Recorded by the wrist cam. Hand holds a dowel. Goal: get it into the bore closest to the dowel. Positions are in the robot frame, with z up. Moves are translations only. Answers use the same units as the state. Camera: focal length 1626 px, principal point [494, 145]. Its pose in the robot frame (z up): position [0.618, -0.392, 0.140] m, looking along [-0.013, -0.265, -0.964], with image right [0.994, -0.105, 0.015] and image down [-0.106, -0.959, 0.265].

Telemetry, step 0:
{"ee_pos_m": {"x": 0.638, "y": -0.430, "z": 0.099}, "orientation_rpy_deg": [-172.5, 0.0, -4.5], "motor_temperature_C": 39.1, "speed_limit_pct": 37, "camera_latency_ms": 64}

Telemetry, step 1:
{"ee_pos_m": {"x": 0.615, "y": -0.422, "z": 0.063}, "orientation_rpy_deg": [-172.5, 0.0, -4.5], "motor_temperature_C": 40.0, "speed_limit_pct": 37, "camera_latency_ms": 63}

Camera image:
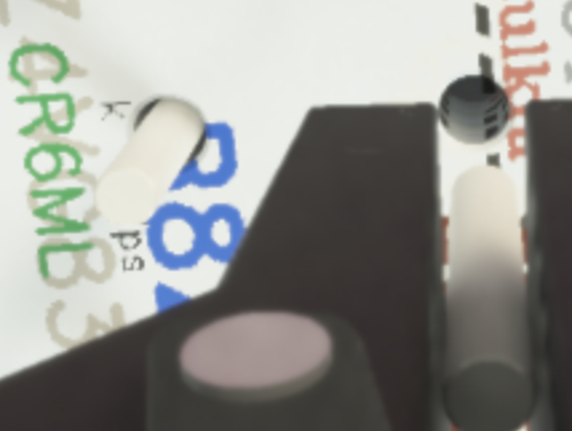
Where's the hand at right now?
{"x": 0.615, "y": -0.422, "z": 0.063}

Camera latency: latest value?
63 ms

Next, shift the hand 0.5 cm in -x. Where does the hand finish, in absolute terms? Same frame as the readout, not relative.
{"x": 0.610, "y": -0.422, "z": 0.063}
